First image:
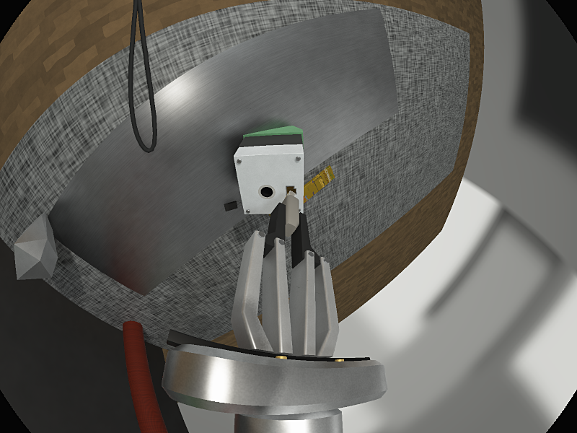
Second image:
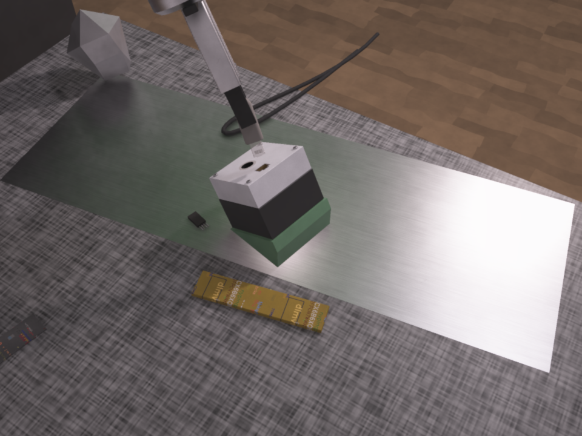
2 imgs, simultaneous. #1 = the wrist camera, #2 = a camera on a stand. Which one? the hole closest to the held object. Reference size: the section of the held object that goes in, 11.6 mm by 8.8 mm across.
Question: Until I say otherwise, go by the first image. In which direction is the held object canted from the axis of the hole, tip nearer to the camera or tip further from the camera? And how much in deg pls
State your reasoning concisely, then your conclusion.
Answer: If it were straight, the held object would be seen about 34° from end-on
It's seen about 29° from end-on
Its back end leans 34 - 29 = 5° nearer to the camera, so its tip points further from the camera
Answer: Further, 5°

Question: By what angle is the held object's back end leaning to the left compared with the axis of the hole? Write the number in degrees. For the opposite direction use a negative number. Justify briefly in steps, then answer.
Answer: Tip at (289, 195)
50 mm back along its center line: (288, 225)
If it were straight, that would be at (289, 229)
The difference has a component of 1.3 px to the left
At about 1.2 px/mm, that's 1.3 / 1.2 = 1.1 mm
Its back end leans asin(1.1 / 50) = 1° that way, so its tip points to the right
Answer: 1

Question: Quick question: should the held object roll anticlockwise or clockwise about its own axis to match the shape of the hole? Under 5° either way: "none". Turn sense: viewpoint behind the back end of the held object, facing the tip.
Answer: Anticlockwise
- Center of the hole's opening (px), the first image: (290, 191)
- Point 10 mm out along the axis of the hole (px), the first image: (290, 196)
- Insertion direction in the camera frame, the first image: [0.01, -0.63, 0.77]
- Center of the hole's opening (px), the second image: (262, 167)
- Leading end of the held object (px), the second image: (259, 154)
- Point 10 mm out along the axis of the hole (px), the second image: (258, 158)
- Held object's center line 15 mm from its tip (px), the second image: (254, 140)
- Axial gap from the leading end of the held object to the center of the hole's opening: 12.9 mm
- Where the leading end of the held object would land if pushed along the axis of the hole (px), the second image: (264, 166)
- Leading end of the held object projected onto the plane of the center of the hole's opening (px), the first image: (289, 189)
